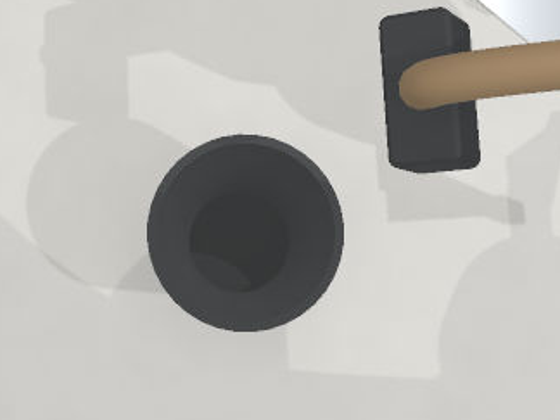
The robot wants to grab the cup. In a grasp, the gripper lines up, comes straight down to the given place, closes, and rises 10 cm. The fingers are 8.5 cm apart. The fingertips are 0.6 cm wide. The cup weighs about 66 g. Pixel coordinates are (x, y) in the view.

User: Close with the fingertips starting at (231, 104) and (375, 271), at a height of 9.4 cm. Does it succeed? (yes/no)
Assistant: no
